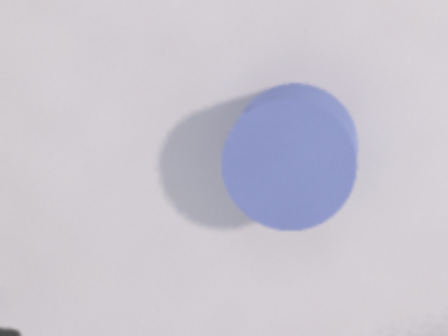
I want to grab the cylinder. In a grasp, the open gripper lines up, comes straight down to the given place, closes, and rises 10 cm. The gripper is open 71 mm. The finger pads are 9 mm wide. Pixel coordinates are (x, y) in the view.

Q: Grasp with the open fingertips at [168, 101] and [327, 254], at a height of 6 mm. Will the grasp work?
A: No
